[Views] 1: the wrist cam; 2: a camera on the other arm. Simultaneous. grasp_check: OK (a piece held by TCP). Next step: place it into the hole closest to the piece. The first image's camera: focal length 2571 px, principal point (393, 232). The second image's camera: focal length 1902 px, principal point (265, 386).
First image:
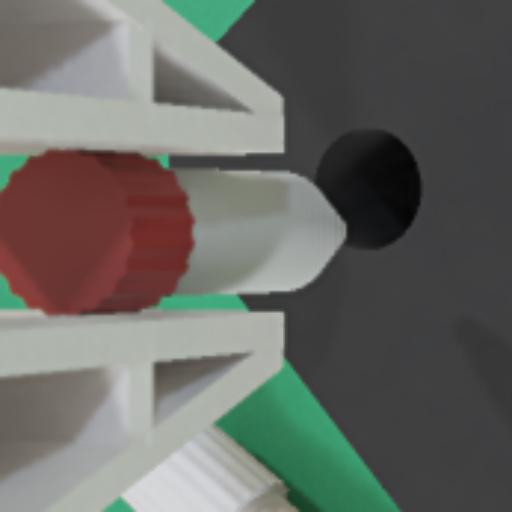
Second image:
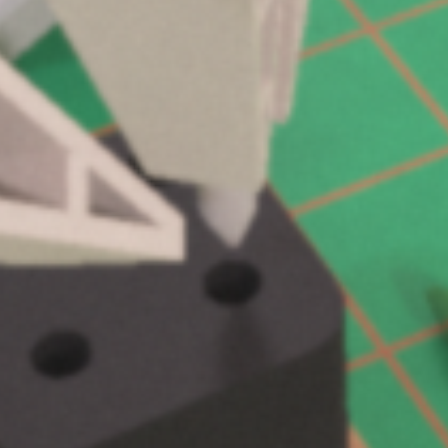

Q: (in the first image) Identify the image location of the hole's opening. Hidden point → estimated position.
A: (367, 189)
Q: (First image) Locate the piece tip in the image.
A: (333, 231)
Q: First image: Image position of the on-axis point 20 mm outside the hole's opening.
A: (224, 184)
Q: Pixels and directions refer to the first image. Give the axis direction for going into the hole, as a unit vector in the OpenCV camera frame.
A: [0.48, 0.00, 0.87]
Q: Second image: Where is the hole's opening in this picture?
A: (232, 282)
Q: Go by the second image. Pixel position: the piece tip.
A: (232, 241)
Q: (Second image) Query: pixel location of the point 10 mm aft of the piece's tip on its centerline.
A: (226, 194)
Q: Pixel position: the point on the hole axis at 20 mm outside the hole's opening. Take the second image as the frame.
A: (222, 191)
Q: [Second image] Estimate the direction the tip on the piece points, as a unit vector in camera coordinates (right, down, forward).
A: [0.08, 0.62, 0.78]
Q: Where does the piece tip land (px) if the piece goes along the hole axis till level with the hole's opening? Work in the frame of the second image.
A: (235, 266)
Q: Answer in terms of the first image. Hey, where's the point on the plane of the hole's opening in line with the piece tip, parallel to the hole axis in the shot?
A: (372, 231)
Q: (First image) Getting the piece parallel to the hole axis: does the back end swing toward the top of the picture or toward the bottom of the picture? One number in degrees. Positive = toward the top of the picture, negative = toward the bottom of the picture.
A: +0.1
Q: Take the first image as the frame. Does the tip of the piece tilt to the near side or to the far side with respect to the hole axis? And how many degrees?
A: 1.2 degrees to the far side
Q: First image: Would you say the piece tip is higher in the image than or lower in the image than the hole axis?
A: Lower
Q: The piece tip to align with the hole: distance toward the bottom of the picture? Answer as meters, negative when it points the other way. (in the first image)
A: -0.003
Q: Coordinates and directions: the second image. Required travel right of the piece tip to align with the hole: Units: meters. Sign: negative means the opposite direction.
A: -0.001
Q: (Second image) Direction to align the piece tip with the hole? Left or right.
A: Left
